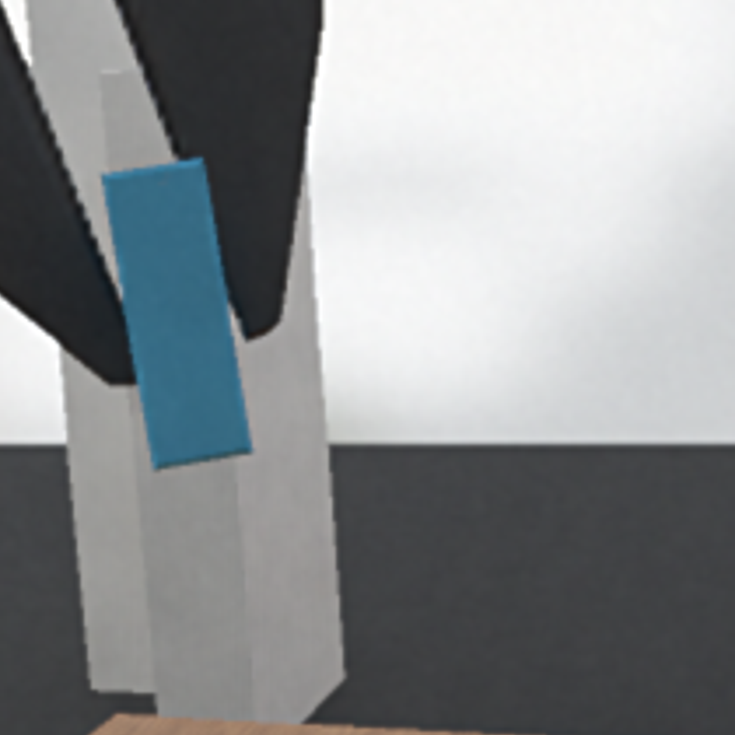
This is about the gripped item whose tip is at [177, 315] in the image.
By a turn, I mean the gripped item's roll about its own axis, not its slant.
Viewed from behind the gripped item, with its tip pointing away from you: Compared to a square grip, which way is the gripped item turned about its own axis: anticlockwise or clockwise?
anticlockwise
